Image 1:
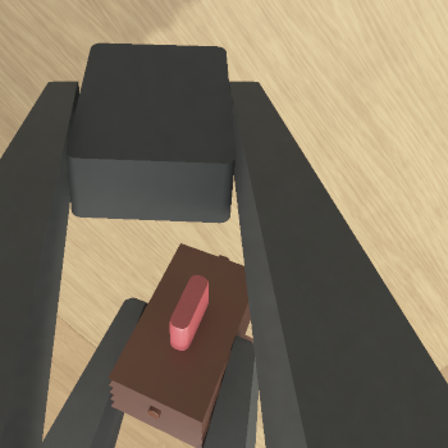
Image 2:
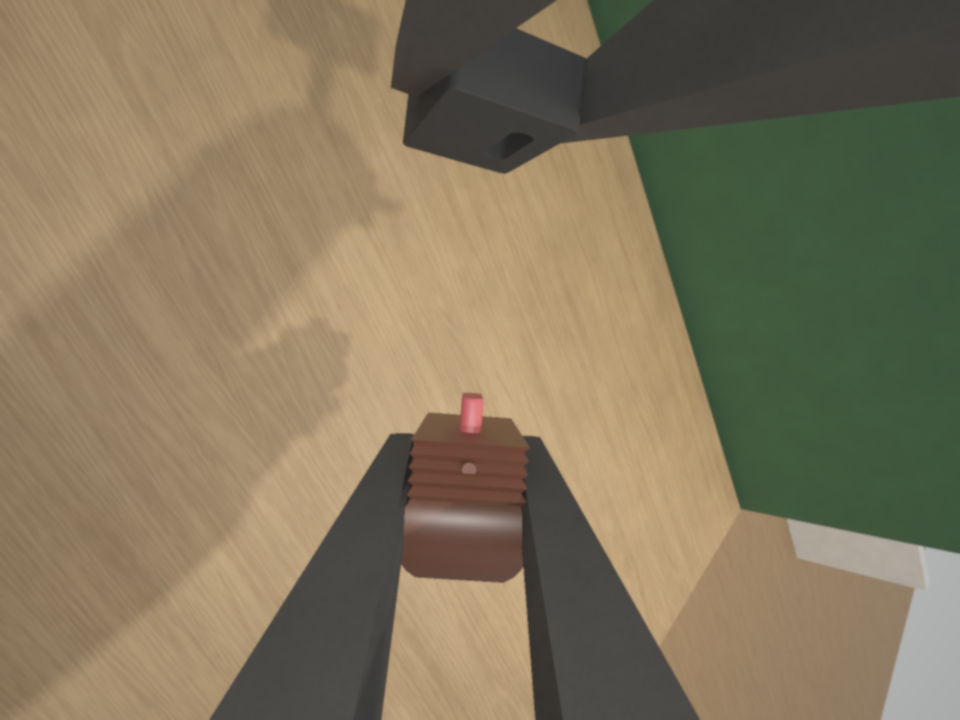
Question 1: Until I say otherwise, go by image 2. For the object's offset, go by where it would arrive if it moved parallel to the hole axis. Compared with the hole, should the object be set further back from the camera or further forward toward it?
Further forward
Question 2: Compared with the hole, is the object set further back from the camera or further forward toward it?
Further back
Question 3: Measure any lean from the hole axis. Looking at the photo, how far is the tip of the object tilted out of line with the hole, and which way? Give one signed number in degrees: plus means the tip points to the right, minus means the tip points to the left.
-3°
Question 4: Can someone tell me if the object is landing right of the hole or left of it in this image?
It's landing left of it.
